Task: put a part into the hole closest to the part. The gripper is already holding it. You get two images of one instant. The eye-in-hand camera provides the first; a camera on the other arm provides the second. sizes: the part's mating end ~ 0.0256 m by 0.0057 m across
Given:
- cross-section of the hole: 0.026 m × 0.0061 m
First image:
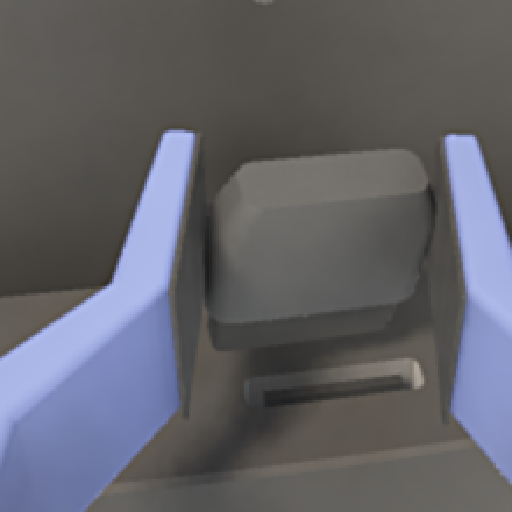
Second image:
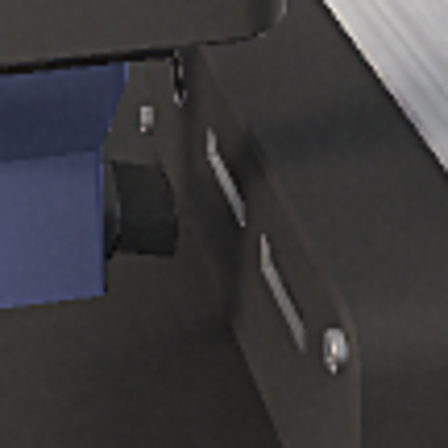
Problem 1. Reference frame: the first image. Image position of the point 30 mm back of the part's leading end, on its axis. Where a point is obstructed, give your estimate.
[333, 181]
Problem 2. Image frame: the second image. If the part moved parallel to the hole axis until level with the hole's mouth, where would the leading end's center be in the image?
[231, 203]
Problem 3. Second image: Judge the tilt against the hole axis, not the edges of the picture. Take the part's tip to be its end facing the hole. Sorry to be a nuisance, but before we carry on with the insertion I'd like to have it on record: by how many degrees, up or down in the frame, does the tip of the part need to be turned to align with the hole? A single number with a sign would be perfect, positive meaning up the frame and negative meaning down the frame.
+13°
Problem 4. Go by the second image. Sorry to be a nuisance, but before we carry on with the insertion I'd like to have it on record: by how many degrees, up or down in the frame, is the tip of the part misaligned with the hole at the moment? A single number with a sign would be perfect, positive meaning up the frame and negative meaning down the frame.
-13°
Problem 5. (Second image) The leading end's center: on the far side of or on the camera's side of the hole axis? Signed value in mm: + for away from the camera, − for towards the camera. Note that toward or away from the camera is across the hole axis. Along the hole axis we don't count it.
-2.8
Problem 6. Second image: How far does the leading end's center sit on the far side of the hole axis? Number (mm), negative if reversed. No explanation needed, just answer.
-2.8
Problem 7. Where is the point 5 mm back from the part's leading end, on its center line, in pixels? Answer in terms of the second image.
[135, 207]
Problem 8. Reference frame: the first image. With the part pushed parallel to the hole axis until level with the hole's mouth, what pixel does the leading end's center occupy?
[298, 372]
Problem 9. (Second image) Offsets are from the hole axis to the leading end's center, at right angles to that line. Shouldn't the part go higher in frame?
Yes
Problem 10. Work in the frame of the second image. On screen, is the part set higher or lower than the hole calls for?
lower
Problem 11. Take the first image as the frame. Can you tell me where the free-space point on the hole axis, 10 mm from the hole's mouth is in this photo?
[336, 334]
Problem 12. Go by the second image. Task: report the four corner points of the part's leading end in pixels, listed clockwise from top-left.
[163, 164], [180, 224], [173, 260], [157, 198]
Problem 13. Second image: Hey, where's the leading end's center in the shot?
[168, 210]
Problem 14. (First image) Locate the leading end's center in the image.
[299, 325]
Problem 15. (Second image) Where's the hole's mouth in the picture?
[224, 173]
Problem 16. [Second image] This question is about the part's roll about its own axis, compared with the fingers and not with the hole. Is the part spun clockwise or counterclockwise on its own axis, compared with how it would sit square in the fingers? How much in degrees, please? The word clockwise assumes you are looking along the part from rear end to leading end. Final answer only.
Counterclockwise, 16°
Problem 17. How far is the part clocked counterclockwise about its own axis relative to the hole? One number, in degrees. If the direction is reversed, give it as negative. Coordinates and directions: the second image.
5
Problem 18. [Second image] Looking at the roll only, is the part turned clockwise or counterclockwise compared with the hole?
Counterclockwise
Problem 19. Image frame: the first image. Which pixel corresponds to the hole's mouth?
[334, 383]
